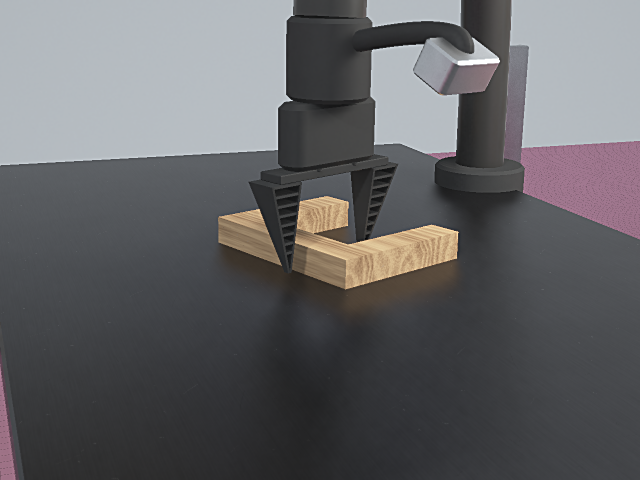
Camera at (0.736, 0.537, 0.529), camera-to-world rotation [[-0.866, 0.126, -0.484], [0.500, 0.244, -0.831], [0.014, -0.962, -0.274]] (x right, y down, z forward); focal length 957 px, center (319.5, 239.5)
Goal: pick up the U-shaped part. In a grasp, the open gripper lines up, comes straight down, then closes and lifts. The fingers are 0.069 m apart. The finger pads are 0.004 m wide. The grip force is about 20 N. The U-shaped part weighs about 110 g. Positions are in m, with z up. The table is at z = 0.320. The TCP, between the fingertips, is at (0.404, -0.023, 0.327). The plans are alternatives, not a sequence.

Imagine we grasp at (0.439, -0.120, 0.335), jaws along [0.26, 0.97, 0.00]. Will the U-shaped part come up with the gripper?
No.

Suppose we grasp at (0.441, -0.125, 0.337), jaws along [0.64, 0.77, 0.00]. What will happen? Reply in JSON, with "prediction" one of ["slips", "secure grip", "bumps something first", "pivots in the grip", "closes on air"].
{"prediction": "slips"}

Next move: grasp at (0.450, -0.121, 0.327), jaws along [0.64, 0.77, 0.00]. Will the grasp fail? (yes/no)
yes

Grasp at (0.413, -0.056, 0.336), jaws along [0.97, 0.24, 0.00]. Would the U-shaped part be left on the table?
No

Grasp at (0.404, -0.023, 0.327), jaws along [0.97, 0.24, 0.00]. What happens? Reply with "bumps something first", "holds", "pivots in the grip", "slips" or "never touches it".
holds

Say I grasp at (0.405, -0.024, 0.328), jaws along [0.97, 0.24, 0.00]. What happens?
It's held firmly, and lifts cleanly.

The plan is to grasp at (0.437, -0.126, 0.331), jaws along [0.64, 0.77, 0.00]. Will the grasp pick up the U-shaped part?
No.
